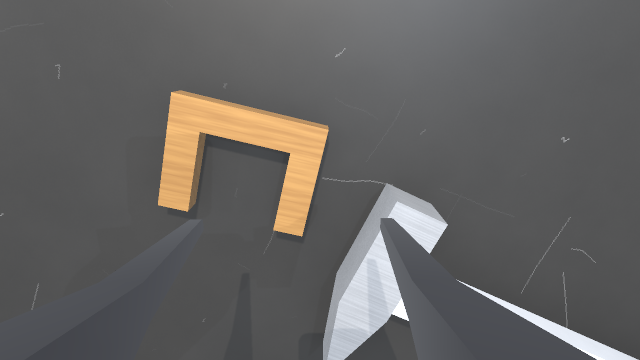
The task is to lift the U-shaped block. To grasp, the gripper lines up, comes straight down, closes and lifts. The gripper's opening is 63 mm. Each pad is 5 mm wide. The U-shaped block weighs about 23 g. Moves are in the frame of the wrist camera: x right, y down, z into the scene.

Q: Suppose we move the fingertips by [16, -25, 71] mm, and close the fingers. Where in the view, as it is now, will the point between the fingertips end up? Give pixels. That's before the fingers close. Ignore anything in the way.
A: [330, 163]

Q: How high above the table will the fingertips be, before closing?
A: 6 mm

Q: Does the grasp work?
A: Yes
